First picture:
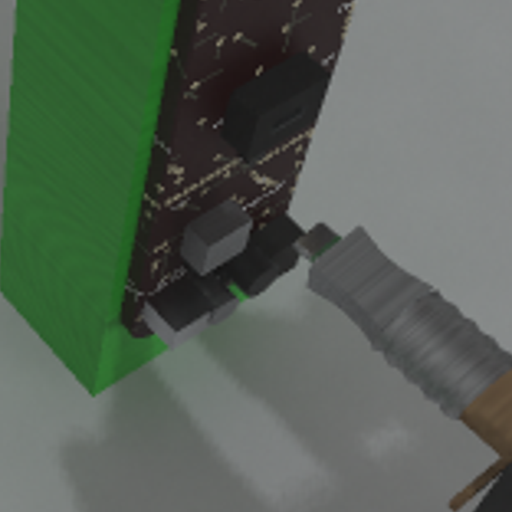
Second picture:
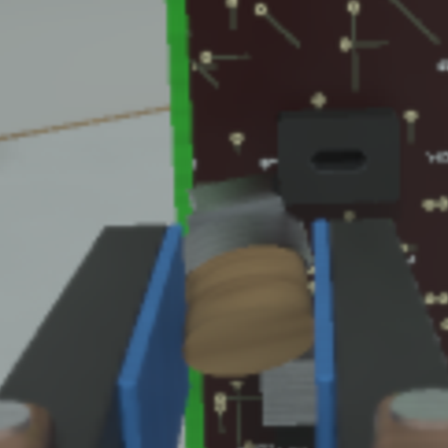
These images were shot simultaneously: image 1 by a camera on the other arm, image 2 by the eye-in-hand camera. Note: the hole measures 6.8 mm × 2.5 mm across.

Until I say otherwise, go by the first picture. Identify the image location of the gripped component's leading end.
(307, 234)

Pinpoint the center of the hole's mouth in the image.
(288, 118)

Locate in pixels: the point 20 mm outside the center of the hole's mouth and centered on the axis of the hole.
(381, 203)

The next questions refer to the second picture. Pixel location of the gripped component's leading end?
(237, 200)

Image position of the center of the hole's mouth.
(339, 160)

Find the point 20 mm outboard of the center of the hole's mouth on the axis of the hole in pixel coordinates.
(346, 197)

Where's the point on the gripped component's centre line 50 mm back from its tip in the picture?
(249, 326)

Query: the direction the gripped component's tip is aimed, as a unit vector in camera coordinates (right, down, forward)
[-0.08, -0.21, 0.97]

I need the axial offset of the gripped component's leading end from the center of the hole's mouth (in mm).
17.6 mm

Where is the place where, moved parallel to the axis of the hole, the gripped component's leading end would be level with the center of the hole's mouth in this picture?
(239, 168)

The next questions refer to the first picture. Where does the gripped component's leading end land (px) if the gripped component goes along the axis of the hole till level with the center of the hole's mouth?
(227, 157)

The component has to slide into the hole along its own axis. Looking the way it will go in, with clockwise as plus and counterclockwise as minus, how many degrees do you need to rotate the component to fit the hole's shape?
+10°

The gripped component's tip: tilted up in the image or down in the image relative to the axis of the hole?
Down

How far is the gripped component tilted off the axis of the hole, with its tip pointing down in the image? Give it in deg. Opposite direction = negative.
2

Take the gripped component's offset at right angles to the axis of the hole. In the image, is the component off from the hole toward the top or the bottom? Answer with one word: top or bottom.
bottom

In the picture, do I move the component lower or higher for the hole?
Move it higher in the picture.

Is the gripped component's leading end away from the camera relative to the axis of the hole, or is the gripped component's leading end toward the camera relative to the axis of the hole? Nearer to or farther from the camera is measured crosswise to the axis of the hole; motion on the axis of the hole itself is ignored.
Toward

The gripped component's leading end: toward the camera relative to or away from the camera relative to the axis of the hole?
Toward

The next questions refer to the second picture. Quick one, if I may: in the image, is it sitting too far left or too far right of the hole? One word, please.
left

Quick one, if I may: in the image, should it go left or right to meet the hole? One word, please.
right
